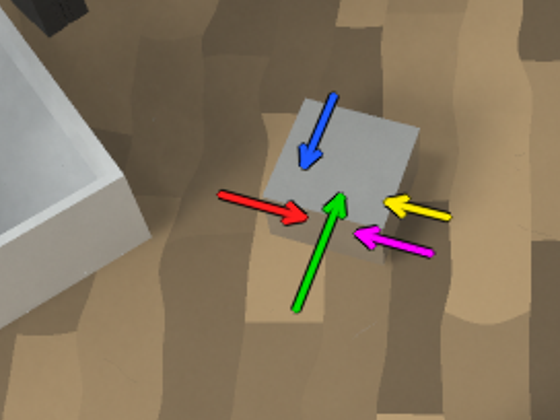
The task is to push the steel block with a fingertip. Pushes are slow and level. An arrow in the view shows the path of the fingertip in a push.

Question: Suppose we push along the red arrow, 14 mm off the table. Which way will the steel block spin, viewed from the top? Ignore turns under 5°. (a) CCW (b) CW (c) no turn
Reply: a

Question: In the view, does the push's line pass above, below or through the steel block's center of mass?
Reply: Below it

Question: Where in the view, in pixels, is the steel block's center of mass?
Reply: (344, 181)

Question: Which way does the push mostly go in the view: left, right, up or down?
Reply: right
